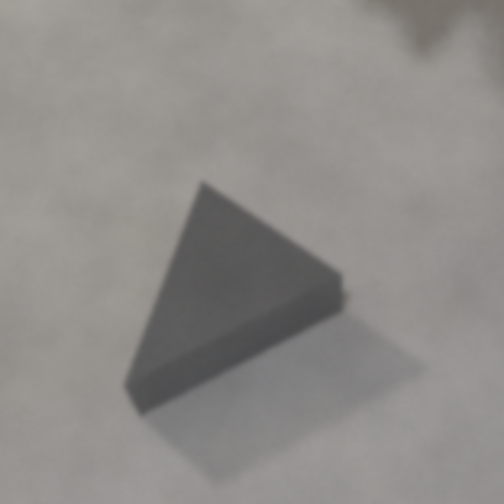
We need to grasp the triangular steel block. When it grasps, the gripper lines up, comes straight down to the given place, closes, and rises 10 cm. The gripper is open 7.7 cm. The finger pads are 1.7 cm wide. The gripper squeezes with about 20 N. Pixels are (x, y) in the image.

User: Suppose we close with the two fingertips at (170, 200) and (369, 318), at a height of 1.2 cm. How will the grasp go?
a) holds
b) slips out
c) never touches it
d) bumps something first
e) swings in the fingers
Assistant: a
